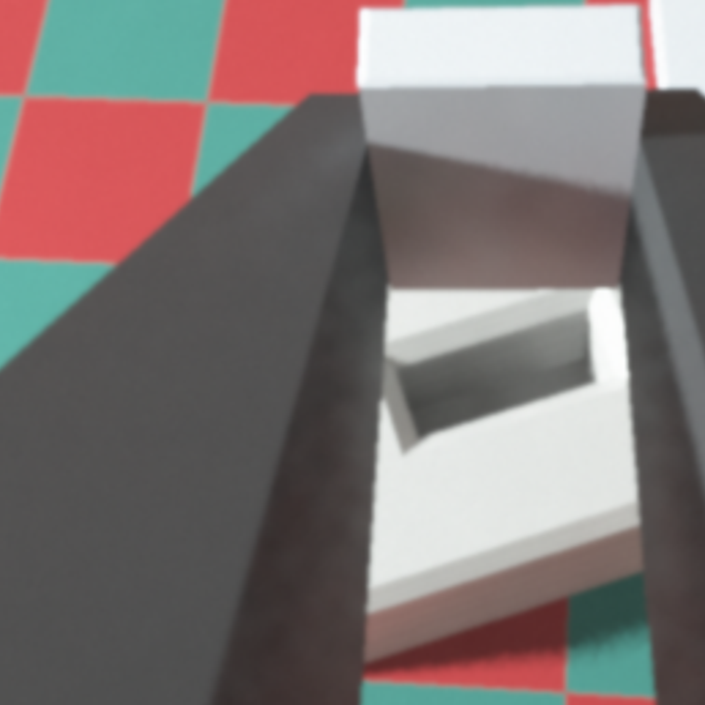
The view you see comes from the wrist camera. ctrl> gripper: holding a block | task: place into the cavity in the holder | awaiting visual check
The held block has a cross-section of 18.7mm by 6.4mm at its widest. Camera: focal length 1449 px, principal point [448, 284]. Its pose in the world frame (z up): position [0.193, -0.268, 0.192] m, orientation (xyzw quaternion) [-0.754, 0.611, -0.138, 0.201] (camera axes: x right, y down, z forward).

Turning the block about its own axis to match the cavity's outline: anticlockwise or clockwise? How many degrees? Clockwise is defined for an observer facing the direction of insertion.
anticlockwise, 18°
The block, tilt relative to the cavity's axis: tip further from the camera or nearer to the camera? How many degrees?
0°
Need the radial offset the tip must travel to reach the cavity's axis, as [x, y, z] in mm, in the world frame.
[-0.6, -0.2, 0.0]
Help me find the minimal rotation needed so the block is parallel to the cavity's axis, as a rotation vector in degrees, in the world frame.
[0, 0, 0]
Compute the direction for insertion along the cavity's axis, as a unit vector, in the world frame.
[0.00, 0.00, -1.00]
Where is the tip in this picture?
[503, 259]
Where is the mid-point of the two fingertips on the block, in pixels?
[502, 169]
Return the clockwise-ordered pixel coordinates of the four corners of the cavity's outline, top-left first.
[392, 359], [590, 298], [619, 367], [416, 431]
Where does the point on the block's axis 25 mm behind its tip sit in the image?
[502, 82]
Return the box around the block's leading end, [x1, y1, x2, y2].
[391, 225, 617, 293]
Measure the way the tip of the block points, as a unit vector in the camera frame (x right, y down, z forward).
[0.04, 0.47, 0.88]
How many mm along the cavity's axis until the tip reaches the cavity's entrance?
19.3 mm
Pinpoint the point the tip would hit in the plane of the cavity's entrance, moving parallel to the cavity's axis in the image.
[504, 357]
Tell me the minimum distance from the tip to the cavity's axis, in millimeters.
0.6 mm
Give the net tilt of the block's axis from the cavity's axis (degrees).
0°
